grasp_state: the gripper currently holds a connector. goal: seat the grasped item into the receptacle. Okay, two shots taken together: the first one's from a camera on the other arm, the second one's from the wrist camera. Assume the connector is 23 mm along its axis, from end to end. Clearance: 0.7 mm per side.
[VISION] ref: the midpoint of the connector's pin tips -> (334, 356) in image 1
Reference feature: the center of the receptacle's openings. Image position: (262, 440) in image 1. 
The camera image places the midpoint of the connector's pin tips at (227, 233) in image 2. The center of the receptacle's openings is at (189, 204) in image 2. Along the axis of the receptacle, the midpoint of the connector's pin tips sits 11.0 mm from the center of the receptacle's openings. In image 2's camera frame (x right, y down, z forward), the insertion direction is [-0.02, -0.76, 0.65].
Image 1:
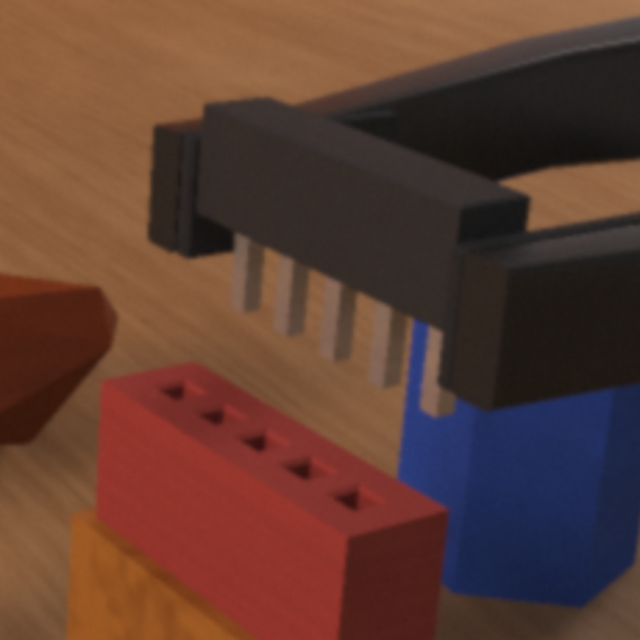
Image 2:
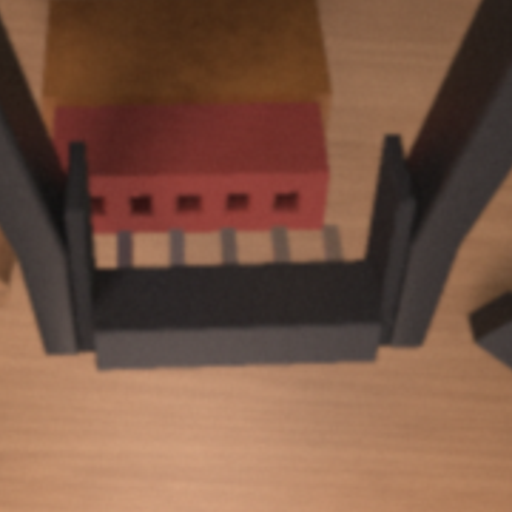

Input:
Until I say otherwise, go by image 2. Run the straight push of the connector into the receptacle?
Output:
Not yet. Move the connector 5.8 mm left and 4.1 mm away from the camera. Then push it straight in.
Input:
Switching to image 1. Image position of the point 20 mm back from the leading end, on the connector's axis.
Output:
(352, 175)
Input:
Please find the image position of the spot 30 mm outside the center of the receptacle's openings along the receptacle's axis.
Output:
(283, 175)
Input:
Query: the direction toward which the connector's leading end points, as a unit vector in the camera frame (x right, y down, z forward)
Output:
[-0.06, 0.94, 0.33]
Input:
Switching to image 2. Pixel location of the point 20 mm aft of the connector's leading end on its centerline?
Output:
(235, 331)
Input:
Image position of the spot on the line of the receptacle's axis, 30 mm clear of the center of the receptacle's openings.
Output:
(195, 345)
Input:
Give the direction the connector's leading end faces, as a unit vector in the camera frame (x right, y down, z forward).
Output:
[-0.03, -0.76, 0.65]
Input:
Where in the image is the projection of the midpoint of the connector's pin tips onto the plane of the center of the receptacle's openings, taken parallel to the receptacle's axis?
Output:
(223, 184)
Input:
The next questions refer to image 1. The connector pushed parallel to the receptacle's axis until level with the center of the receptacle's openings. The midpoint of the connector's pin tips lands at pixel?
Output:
(326, 451)
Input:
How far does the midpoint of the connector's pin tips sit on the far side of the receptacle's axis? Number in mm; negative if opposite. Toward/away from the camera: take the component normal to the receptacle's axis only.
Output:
-1.5
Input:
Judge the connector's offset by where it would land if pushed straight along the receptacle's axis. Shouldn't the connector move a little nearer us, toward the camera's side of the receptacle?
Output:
No
